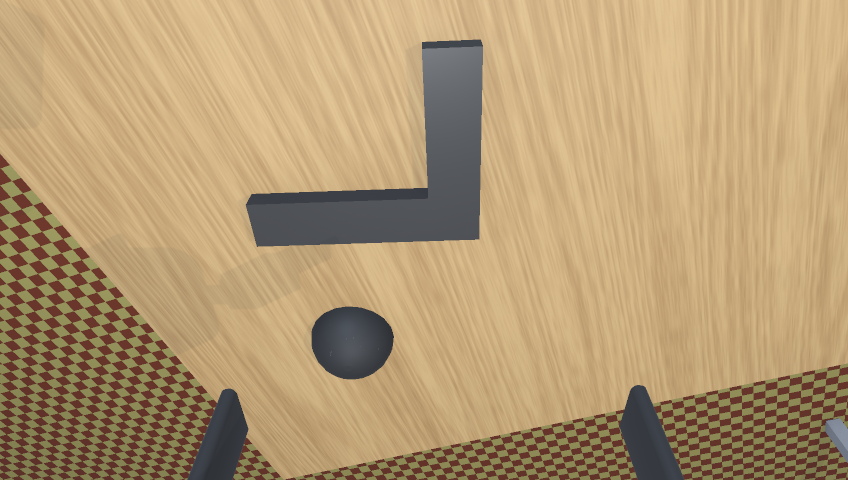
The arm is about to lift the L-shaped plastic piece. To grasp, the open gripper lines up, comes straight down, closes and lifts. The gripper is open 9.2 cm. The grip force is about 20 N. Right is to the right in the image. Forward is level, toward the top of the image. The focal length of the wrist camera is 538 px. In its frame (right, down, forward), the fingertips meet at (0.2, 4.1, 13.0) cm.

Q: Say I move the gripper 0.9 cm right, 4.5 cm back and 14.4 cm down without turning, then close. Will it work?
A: No.

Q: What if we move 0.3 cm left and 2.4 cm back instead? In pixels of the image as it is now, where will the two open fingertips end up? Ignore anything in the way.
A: (249, 467) and (592, 465)

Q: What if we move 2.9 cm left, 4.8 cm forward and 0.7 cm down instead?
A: (69, 227) and (520, 221)

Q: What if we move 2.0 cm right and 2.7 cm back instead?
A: (334, 472) and (675, 470)

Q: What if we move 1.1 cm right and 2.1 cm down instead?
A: (304, 347) and (641, 344)

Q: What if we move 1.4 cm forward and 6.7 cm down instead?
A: (292, 215) and (571, 211)

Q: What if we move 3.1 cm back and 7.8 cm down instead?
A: (313, 295) and (547, 293)

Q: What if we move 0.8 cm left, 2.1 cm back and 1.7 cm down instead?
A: (246, 407) and (562, 404)
